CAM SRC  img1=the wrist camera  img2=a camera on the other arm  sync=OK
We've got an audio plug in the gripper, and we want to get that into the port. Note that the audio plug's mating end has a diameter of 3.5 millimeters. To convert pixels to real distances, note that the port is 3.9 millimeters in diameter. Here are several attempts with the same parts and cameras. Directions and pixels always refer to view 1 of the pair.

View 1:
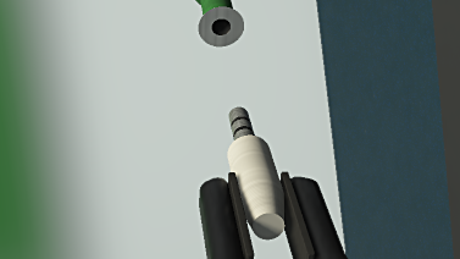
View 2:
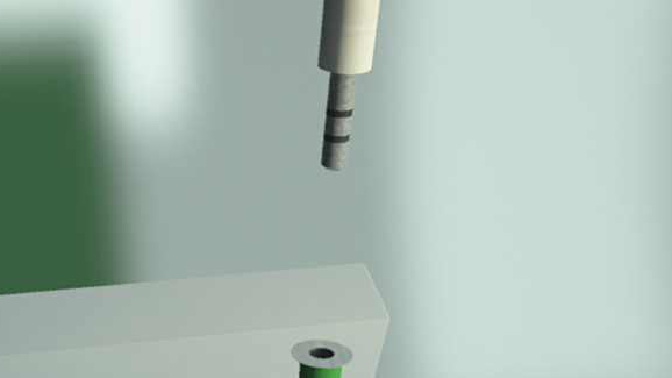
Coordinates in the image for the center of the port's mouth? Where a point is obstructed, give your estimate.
(221, 27)

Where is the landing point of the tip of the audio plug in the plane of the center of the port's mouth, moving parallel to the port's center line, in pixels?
(221, 34)

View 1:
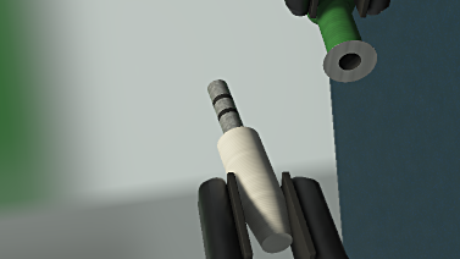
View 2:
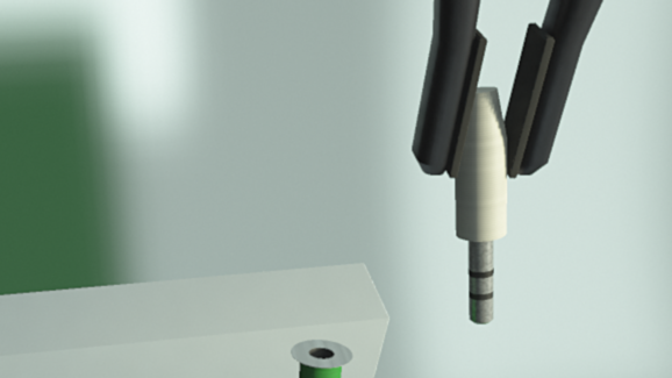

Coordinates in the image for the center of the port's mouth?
(349, 61)

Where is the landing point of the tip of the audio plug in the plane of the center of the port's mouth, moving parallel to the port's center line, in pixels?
(213, 66)

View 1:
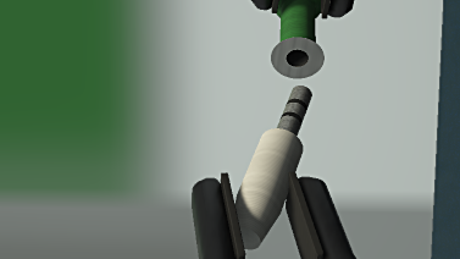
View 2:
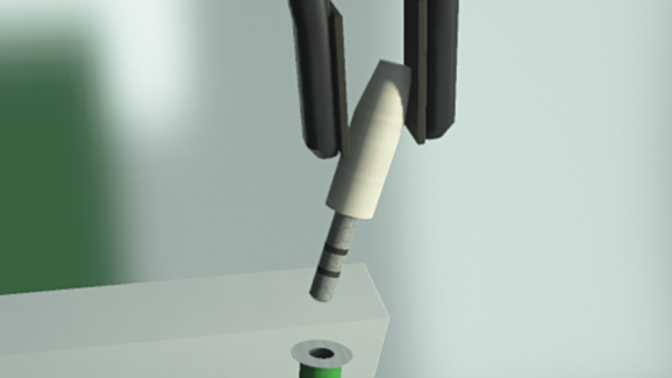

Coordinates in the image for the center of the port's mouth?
(297, 58)

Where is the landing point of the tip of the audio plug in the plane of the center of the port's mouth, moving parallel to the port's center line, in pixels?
(302, 58)

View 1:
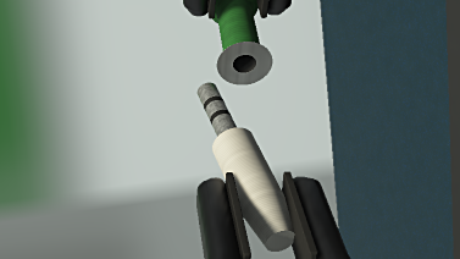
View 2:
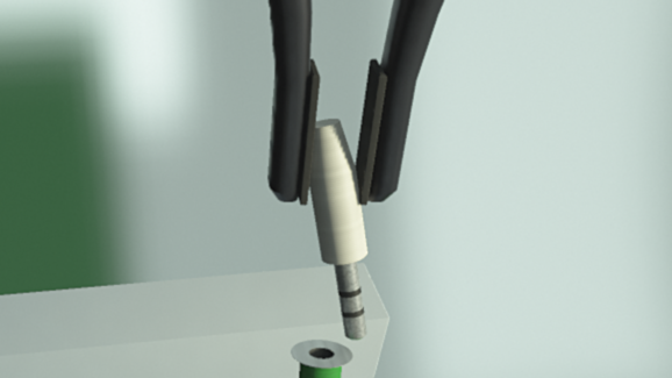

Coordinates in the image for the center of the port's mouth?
(244, 63)

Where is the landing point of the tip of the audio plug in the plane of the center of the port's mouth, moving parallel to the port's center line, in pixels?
(205, 86)

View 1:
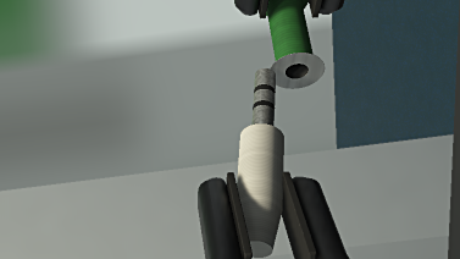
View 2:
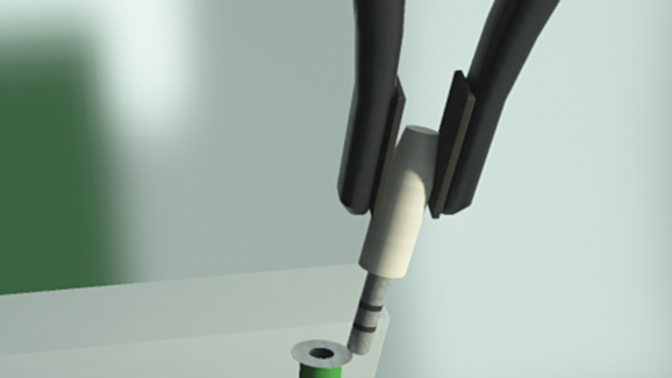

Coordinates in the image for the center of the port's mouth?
(296, 71)

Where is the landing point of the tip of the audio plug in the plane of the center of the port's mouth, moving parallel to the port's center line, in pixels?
(265, 71)

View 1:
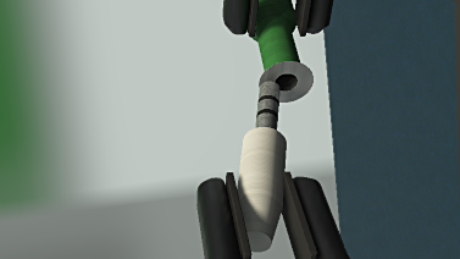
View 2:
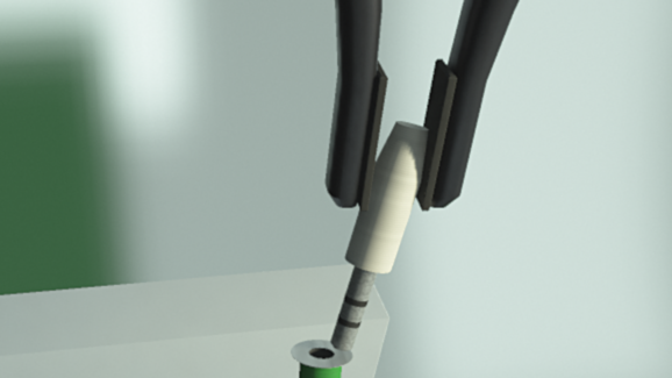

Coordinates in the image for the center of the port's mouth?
(286, 82)

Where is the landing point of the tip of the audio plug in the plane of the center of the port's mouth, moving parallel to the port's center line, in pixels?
(269, 83)
